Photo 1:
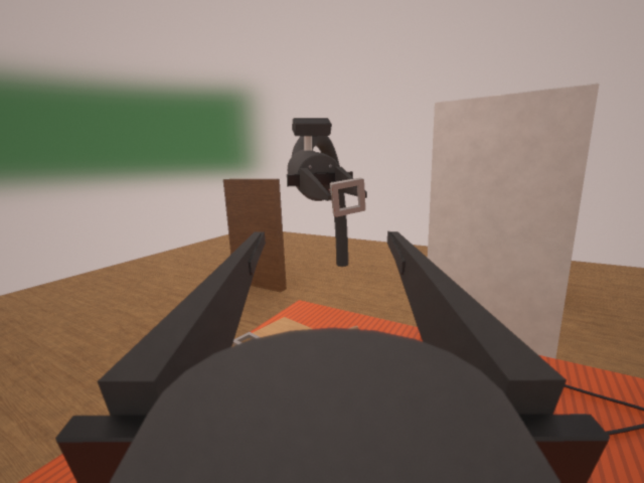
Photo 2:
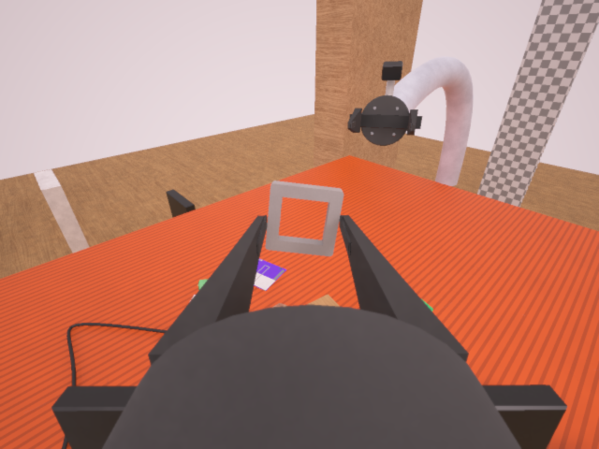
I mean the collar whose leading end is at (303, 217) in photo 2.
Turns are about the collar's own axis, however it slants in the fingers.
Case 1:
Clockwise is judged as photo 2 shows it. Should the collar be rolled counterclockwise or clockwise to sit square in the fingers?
counterclockwise
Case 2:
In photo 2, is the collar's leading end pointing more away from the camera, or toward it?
away
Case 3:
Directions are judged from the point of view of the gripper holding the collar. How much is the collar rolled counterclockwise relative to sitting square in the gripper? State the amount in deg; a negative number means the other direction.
-7
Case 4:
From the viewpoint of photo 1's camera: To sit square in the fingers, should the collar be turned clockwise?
yes
